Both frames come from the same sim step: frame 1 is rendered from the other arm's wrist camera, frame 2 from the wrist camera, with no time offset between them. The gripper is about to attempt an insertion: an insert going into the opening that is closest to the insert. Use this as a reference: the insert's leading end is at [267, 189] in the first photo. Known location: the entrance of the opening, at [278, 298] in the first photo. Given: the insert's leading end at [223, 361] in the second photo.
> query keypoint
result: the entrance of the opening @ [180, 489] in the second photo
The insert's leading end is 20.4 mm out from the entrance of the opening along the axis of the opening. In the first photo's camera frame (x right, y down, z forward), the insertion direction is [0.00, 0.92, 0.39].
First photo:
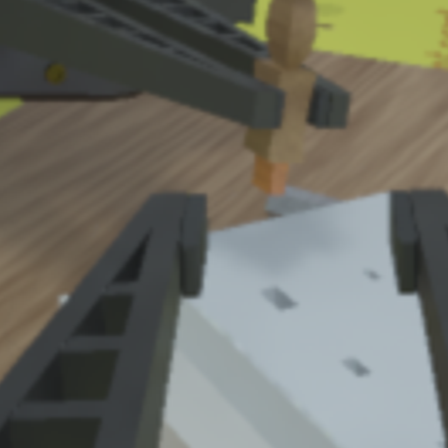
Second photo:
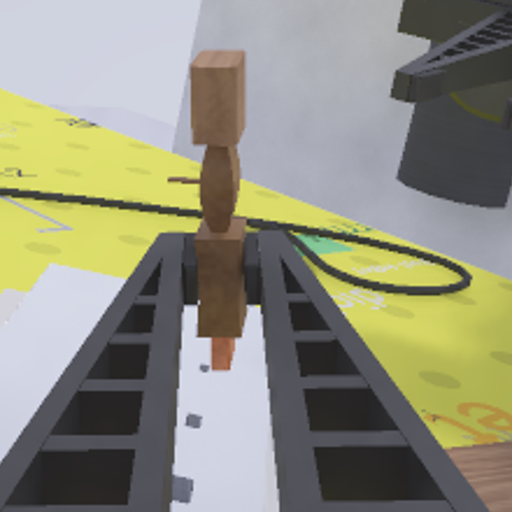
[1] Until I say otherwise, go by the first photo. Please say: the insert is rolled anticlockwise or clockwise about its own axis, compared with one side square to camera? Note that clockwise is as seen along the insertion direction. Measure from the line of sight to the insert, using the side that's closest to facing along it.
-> anticlockwise
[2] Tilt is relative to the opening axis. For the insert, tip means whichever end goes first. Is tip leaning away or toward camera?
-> toward
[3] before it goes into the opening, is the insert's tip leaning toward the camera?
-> yes
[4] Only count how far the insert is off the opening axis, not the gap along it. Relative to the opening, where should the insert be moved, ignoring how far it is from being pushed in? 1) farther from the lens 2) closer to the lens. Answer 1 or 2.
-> 1
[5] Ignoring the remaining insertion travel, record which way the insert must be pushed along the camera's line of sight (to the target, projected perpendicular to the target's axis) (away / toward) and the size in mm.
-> Away, 1.7 mm
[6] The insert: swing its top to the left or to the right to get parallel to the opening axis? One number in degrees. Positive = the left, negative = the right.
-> 8
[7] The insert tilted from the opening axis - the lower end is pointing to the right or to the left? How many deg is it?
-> left, 8°
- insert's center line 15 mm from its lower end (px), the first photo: [280, 97]
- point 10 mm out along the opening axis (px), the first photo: [277, 243]
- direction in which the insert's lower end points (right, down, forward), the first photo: [-0.14, 0.96, 0.22]
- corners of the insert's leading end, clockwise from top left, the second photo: [216, 350], [234, 351], [229, 372], [210, 371]
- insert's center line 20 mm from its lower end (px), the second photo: [221, 228]
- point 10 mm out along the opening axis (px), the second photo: [193, 426]
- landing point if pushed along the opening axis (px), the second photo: [195, 489]
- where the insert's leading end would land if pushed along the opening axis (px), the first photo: [268, 303]
